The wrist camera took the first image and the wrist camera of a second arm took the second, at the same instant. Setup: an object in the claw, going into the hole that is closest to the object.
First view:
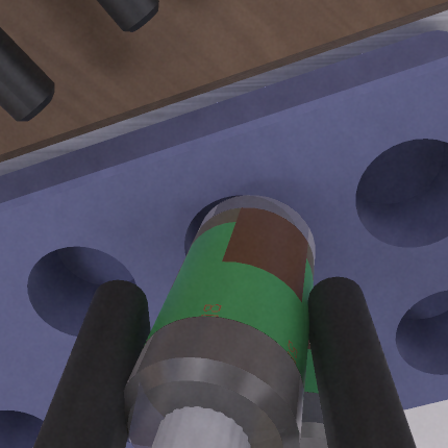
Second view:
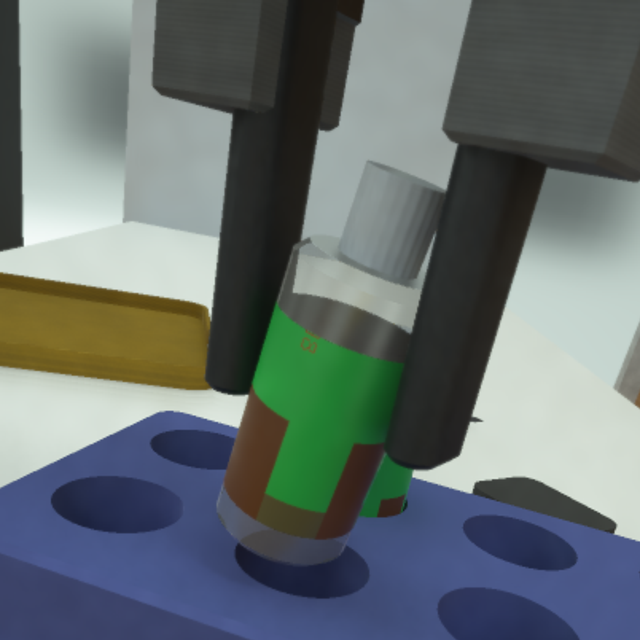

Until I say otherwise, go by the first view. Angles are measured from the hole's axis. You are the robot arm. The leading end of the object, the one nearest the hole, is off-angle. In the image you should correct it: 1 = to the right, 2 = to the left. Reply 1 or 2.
2
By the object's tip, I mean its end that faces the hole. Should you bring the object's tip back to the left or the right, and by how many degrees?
The left, 10°
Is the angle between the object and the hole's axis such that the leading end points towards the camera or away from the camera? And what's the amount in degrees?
0°
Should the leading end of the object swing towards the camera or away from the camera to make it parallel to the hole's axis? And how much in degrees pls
0°
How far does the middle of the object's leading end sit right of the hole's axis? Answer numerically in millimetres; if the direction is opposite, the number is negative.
3.4
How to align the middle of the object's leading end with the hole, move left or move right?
Left
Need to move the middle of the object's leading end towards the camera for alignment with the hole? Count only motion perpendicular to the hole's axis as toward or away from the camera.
No
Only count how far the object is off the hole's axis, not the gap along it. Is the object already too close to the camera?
Yes
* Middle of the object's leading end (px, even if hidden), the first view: [256, 242]
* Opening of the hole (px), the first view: [242, 247]
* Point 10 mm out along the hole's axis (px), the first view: [242, 271]
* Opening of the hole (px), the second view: [302, 560]
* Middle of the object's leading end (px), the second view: [279, 530]
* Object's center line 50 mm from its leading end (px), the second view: [375, 267]
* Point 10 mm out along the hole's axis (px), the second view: [311, 516]
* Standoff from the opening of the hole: 7.1 mm
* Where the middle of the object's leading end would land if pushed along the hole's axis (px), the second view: [273, 562]
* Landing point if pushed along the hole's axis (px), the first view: [255, 226]
